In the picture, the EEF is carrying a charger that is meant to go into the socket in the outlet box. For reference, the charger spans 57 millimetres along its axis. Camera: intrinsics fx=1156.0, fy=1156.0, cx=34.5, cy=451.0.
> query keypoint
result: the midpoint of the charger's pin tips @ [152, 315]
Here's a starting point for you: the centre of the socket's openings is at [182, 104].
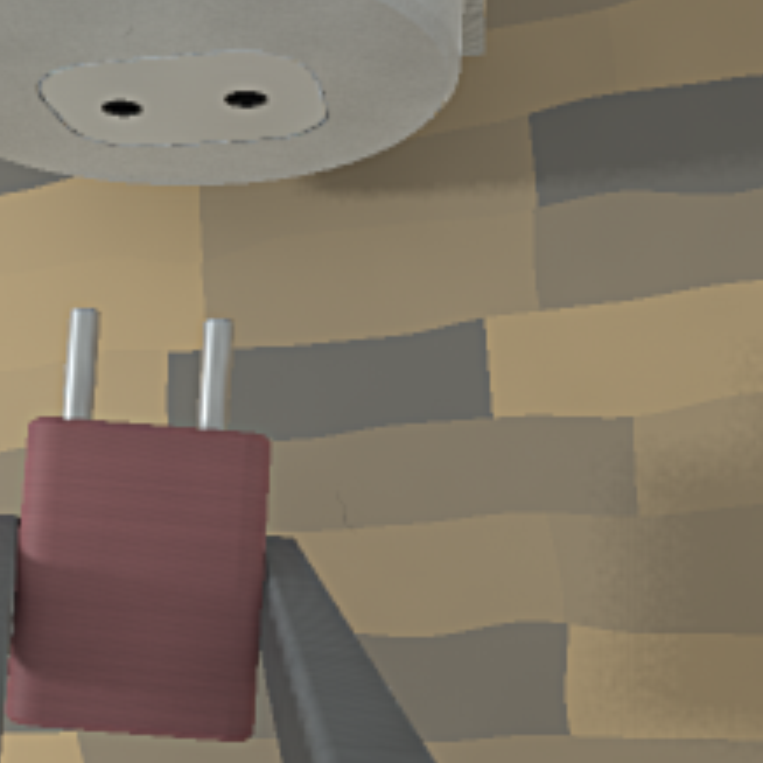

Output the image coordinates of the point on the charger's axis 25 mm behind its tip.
[140, 491]
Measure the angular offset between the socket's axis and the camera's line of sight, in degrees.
68
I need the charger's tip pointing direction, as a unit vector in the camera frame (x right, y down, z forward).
[0.08, -0.99, 0.09]
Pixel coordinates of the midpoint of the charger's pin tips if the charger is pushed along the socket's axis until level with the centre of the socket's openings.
[168, 85]
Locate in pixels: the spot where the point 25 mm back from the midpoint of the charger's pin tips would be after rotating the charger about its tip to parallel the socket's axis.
[140, 491]
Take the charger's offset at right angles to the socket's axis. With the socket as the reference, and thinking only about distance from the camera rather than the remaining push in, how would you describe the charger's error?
Closer to the camera than the target
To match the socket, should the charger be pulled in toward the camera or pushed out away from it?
Pushed out
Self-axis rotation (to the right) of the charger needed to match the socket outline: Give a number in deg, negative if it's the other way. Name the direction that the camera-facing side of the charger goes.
-22
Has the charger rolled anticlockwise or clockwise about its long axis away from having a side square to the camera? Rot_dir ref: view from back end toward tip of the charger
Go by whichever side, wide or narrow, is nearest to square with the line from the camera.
clockwise
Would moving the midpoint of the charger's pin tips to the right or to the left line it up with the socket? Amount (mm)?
2.3 mm right
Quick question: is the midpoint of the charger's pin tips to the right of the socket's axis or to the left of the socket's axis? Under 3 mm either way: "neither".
neither
